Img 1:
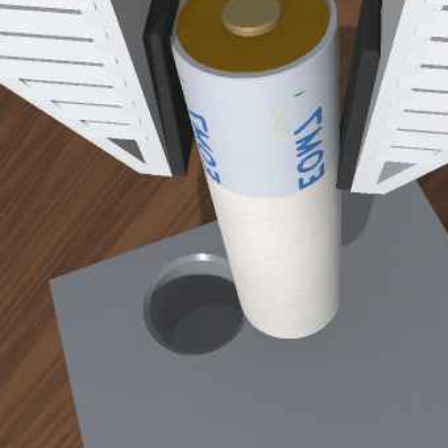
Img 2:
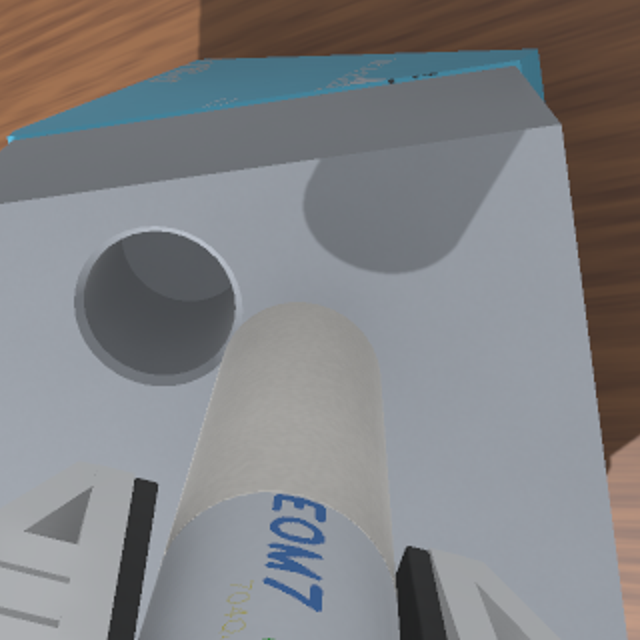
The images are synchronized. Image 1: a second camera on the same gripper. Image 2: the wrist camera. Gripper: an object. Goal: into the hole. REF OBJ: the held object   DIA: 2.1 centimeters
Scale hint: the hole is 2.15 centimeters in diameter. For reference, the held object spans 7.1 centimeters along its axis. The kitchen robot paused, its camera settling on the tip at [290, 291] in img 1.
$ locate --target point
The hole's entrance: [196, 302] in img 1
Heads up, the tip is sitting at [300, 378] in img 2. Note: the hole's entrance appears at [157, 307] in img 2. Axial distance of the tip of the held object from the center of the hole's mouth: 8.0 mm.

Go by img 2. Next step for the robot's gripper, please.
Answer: Swing the object's rear end 5° away from the viewer, pivoting on its tip. Shift the object 21 mm to the left and 1 mm toward the viewer. Then guide it straight in.
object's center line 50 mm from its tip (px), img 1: [267, 127]
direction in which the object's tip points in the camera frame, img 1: [0.10, 0.59, 0.80]
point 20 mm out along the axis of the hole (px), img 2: [127, 379]
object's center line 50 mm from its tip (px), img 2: [272, 632]
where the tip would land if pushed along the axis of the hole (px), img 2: [302, 349]
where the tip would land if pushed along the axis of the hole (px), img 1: [292, 307]
